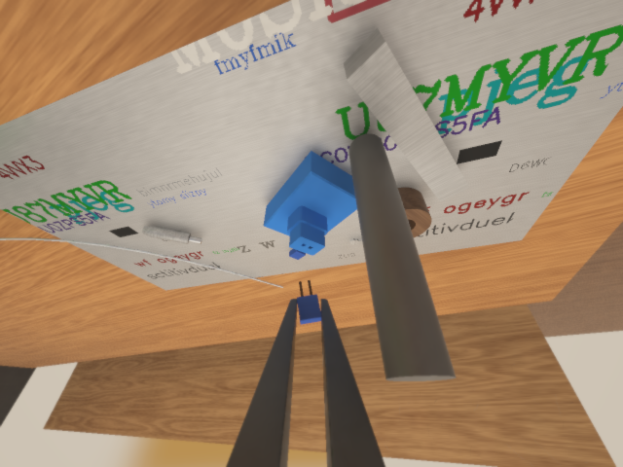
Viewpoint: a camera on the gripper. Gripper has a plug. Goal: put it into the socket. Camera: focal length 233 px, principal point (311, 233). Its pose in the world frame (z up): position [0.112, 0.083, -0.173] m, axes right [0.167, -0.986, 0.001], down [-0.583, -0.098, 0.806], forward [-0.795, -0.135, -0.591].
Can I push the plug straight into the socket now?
No. Swing the plug's back end 9 deg to the left and 3 deg further from the camera, pivoting on its leading end. Turn it 35 deg clockwise, as seen from its back end. Move the plug 1 mm to the right and 1 mm nearer to the camera. Then push it straight in.

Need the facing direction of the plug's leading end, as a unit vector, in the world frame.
[-0.08, 0.15, -0.99]

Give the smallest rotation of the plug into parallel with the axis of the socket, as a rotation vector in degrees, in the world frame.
[-9, -4, 0]

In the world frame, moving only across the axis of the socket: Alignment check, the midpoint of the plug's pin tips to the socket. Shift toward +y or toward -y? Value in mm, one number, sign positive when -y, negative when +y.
1

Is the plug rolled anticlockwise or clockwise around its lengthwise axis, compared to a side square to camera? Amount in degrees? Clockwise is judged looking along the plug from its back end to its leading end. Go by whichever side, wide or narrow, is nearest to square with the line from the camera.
Can't tell exactly from this view: somewhere between 12 deg clockwise and 29 deg anticlockwise. I'd look again from closer, or from another side.

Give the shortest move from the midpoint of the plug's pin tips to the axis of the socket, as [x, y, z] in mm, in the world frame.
[1.1, -1.2, 0.0]
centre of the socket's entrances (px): (307, 246)
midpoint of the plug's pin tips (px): (304, 281)
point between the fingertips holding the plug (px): (308, 302)
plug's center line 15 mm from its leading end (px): (308, 306)
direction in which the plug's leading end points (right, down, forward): [-0.16, -0.76, 0.62]
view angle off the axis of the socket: 57 deg
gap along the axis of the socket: 23 mm
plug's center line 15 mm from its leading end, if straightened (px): (303, 307)
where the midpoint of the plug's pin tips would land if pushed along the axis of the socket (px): (305, 247)
